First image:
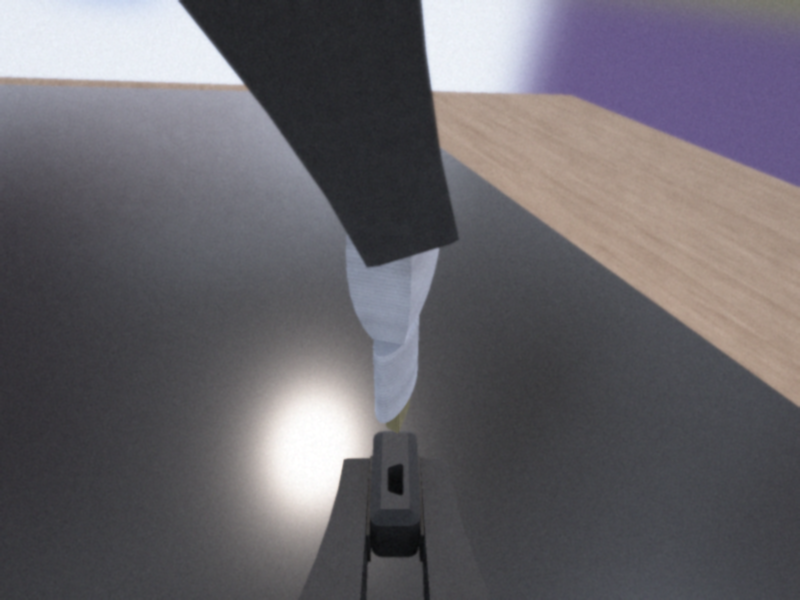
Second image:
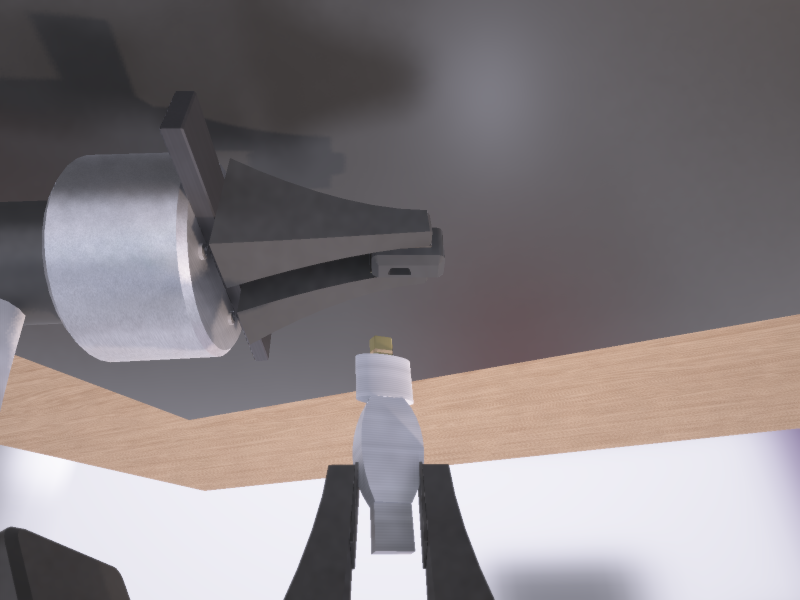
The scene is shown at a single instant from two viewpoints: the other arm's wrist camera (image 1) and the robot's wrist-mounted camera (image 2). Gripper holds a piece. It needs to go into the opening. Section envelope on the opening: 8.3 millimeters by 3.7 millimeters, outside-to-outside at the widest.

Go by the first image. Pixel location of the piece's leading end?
(397, 418)
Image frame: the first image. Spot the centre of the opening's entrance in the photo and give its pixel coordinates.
(395, 479)
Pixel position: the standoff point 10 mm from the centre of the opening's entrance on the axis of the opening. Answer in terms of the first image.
(395, 451)
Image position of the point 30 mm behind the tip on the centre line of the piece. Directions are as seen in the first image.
(397, 276)
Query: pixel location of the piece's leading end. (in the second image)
(381, 338)
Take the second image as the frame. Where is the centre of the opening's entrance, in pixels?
(399, 271)
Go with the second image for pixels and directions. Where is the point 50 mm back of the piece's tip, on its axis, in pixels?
(390, 507)
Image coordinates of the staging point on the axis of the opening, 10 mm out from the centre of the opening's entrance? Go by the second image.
(400, 294)
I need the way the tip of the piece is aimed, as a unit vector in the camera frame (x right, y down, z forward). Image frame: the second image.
[-0.06, -0.78, 0.62]
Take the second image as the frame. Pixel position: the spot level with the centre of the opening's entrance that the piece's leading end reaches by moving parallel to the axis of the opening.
(382, 272)
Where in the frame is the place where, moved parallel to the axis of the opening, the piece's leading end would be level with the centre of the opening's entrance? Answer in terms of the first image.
(396, 503)
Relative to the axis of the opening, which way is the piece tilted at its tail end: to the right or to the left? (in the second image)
Right
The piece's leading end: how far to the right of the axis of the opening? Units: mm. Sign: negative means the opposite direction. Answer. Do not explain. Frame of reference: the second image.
-6
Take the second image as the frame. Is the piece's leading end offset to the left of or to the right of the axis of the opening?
Left
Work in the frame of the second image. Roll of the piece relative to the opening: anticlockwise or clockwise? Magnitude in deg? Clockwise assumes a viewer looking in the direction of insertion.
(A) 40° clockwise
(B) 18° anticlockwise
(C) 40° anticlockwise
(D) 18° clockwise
D
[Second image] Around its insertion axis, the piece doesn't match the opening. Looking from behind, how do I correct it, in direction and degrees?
Counter-clockwise by 18°
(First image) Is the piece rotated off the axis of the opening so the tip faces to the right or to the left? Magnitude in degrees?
0°
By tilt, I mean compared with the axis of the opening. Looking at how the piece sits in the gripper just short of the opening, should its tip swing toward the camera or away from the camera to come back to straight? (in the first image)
Its tip should swing 3° away from the camera.
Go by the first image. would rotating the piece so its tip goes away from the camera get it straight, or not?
yes
